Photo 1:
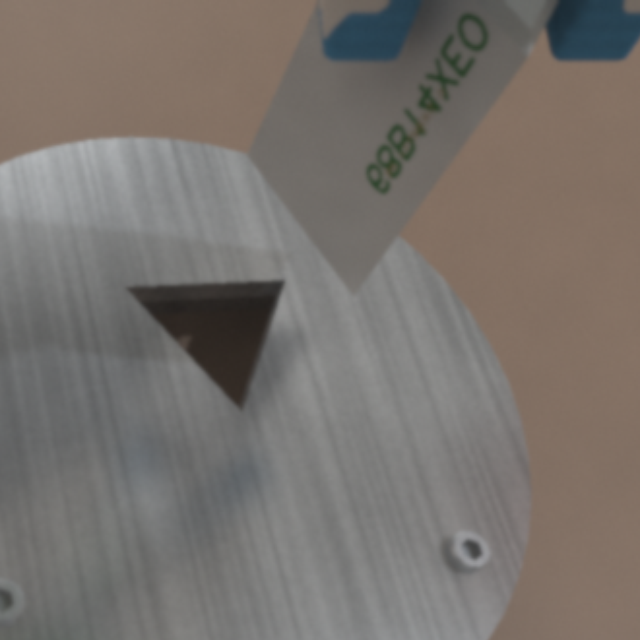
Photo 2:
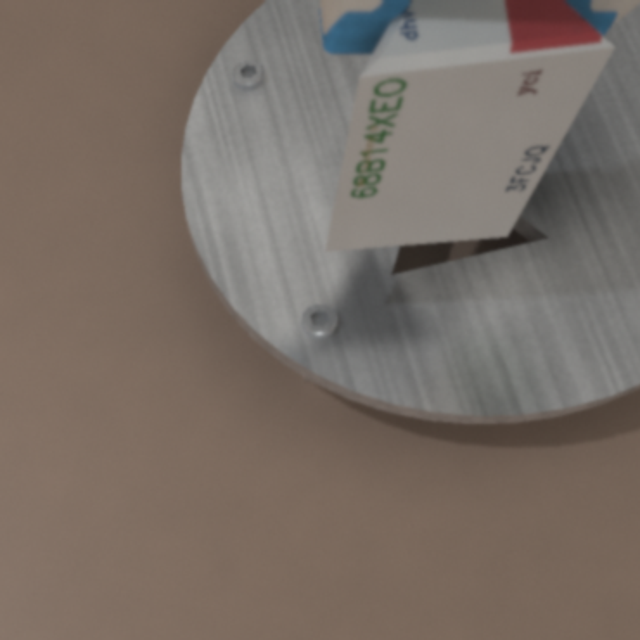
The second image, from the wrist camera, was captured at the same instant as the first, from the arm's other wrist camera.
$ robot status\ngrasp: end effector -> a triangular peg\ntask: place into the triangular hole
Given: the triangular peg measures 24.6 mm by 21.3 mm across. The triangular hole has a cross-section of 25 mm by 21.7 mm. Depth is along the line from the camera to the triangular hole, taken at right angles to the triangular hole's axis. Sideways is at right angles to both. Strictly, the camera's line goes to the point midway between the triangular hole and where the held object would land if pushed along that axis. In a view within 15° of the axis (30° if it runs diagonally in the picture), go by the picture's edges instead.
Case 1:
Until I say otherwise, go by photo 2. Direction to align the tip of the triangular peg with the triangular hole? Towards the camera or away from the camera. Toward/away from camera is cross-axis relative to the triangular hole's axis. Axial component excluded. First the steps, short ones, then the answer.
Photo 2: bottom at [407, 205], triangular hole at [455, 219]
Photo 1: bottom at [337, 213], triangular hole at [217, 324]
Let g be the gap along the axis, d the offset away from photo 2's camera, and s the offset to the right in photo 2
s ≈ -7.4 mm
In photo 2 it looks -0.1 mm out along the axis: 0.56 g + 0.83 d + 0.03 s = -0.1
In photo 1 it looks 19.5 mm out along the axis: 0.65 g - 0.76 d - 0.03 s = 19.5
Solving: g = 16.7 mm, d = -11.1 mm
Answer: away
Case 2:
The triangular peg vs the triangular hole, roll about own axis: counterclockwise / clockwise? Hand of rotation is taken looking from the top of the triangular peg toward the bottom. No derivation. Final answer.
clockwise
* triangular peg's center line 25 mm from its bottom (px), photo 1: [437, 52]
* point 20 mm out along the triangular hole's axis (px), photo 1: [269, 229]
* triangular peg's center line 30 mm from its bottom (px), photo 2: [460, 52]
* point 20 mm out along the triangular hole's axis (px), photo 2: [490, 140]
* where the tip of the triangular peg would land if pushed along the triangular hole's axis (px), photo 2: [388, 263]
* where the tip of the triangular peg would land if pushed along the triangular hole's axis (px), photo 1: [288, 292]
